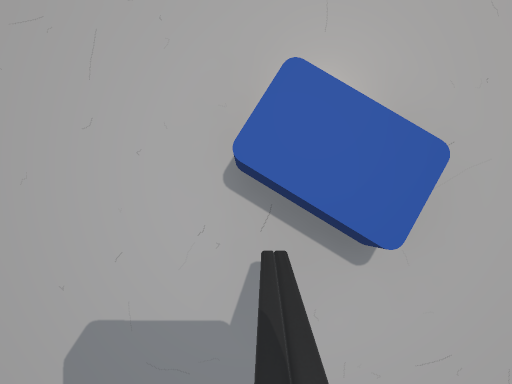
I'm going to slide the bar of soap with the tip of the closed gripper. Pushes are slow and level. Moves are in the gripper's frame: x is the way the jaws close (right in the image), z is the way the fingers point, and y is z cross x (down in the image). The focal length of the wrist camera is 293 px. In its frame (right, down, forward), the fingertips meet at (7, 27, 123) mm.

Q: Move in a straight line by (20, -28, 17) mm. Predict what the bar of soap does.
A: It slides along with almost no turn.

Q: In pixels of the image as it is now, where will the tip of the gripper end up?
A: (319, 180)

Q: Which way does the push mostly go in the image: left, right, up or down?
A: up

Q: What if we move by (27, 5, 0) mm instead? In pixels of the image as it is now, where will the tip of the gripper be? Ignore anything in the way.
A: (335, 265)

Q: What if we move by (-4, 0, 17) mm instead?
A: (262, 233)

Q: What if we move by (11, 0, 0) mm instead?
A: (300, 256)
